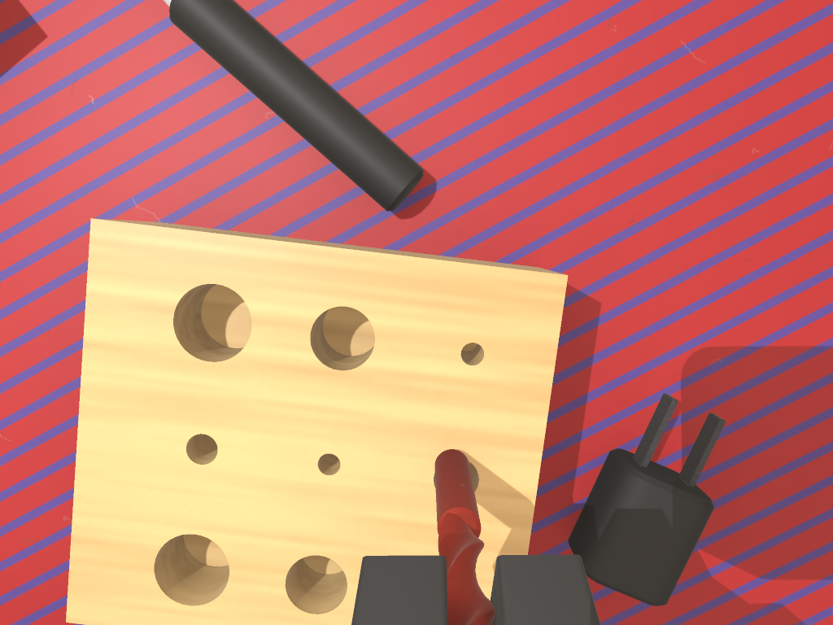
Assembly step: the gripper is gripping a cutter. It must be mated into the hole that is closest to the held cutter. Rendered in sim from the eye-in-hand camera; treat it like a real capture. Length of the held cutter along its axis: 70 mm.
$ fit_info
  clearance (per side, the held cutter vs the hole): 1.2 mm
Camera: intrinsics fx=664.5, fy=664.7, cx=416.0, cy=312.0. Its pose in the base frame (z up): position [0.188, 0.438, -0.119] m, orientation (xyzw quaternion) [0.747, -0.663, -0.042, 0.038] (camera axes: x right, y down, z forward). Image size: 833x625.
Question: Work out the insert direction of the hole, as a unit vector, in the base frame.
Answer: [0.00, 0.00, -1.00]

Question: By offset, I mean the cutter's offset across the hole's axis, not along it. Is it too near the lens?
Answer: Yes

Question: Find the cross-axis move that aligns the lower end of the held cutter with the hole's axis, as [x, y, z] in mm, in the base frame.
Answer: [-3.7, -1.5, 0.0]

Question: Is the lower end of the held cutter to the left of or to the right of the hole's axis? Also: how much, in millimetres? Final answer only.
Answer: 0.6 mm left

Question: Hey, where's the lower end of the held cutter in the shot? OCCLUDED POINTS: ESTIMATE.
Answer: [451, 464]

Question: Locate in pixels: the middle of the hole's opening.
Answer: [456, 479]

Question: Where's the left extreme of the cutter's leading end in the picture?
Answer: [438, 466]

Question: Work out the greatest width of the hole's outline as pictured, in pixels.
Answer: 45

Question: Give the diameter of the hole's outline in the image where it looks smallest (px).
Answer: 43

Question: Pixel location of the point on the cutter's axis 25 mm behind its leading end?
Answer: [457, 514]

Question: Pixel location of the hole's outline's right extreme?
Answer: [478, 476]

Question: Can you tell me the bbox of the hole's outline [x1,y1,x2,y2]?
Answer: [433, 457, 478, 501]

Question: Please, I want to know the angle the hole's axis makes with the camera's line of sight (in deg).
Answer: 21

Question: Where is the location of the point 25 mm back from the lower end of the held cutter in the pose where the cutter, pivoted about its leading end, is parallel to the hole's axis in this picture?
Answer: [457, 514]

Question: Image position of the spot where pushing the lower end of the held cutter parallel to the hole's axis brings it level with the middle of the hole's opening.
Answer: [451, 462]
